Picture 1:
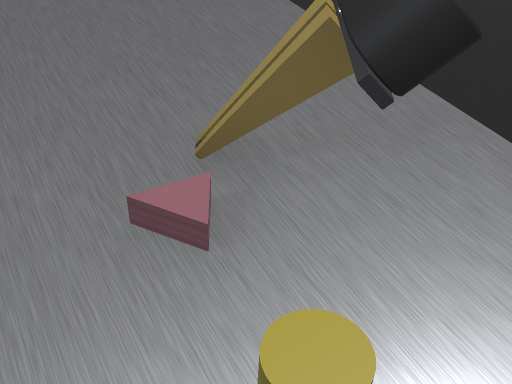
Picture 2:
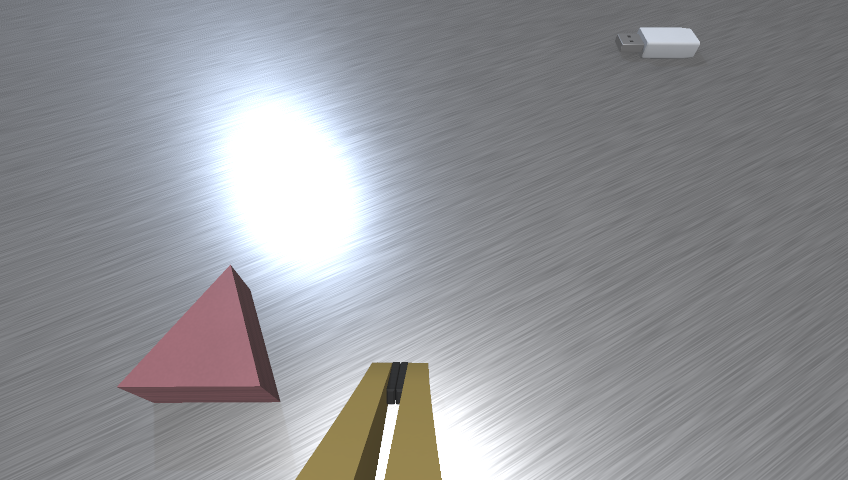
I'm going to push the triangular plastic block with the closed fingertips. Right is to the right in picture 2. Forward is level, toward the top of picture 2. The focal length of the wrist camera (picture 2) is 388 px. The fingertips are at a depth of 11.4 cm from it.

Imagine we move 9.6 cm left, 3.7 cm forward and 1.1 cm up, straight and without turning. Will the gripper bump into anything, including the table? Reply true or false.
true

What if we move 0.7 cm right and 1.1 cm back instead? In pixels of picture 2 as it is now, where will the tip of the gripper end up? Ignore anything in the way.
[424, 406]

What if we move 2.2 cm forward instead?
[403, 300]

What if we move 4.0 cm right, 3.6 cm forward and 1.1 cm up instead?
[525, 245]

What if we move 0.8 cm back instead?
[399, 396]
